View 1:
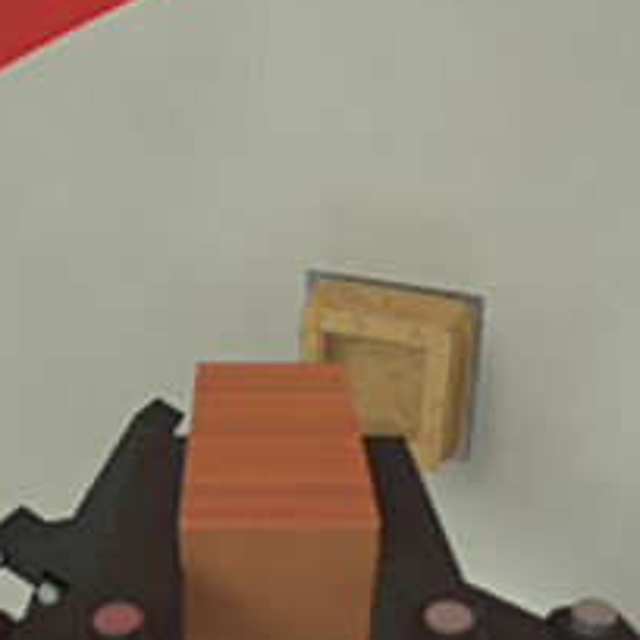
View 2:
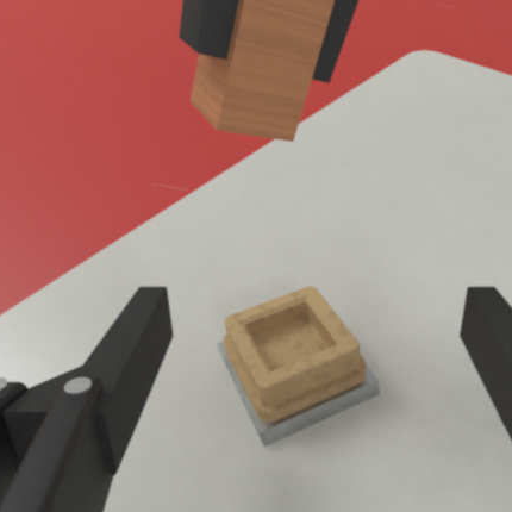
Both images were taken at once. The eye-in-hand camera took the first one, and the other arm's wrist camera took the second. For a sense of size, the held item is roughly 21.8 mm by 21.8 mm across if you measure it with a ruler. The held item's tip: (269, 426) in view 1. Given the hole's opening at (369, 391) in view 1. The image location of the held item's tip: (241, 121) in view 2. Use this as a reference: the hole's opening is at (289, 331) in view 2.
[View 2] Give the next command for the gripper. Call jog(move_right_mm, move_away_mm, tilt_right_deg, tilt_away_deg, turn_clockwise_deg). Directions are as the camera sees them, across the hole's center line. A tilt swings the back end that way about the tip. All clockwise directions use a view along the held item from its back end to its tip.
jog(5.6, -20.1, -22, -8, 1)
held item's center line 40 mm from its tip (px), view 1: (276, 579)
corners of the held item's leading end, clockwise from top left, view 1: (196, 361), (343, 361), (337, 488), (199, 488)
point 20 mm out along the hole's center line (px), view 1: (341, 430)
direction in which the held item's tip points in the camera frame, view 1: [0.00, -0.46, 0.89]
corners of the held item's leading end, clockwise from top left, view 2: (190, 102), (261, 114), (293, 142), (216, 130)
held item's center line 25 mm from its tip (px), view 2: (264, 22)
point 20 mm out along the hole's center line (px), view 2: (283, 284)
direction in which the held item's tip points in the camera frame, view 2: [-0.29, 0.83, 0.49]
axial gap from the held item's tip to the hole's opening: 62.0 mm
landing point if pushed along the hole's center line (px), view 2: (266, 292)
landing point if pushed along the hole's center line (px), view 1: (380, 301)
